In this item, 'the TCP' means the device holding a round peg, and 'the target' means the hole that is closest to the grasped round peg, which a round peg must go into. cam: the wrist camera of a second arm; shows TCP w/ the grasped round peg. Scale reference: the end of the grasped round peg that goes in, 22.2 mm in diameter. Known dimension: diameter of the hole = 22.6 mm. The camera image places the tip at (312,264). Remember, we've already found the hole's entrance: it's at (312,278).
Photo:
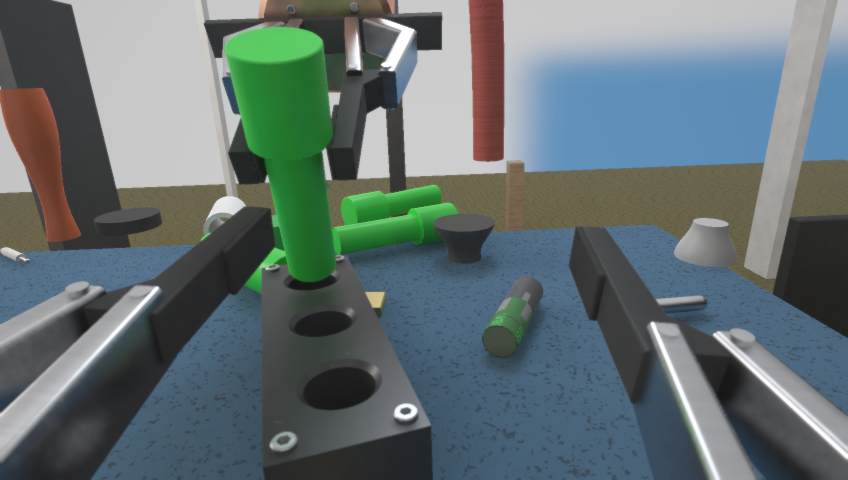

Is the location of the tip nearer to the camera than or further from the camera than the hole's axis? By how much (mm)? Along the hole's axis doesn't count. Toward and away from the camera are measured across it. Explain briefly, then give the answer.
Tip at (312,264), hole at (312,278)
Gap along the axis ≈ 6.6 mm
Pushed straight in, it lands at (314,277)
Its miss has a component of 1.0 px further from the camera
Scale that way ≈ 0.8 px/mm
Offset = 1.0 / 0.8 = 1.2 mm
Answer: Further, 1.2 mm
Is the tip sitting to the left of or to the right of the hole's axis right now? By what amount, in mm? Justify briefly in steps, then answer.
Tip at (312,264), hole at (312,278)
Gap along the axis ≈ 6.6 mm
Pushed straight in, it lands at (314,277)
Its miss has a component of 1.9 px to the right
Scale that way ≈ 2.15 px/mm
Offset = 1.9 / 2.15 = 0.9 mm
Answer: Right, 0.9 mm
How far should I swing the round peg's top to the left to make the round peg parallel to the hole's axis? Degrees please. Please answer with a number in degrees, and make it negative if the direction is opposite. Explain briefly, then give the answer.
Tip at (312,264)
50 mm back along its center line: (297,177)
If it were straight, that would be at (300,159)
The difference has a component of 4.8 px to the left
At about 2.44 px/mm, that's 4.8 / 2.44 = 2.0 mm
Its top leans asin(2.0 / 50) = 2° that way, so its tip points to the right
Answer: -2
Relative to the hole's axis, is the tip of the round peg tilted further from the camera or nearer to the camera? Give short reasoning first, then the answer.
If it were straight, the round peg would be seen about 69° from end-on
It's seen about 45° from end-on
Its top leans 69 - 45 = 24° nearer to the camera, so its tip points further from the camera
Answer: Further
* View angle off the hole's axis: 68°
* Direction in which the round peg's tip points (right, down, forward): [-0.04, 0.74, 0.68]
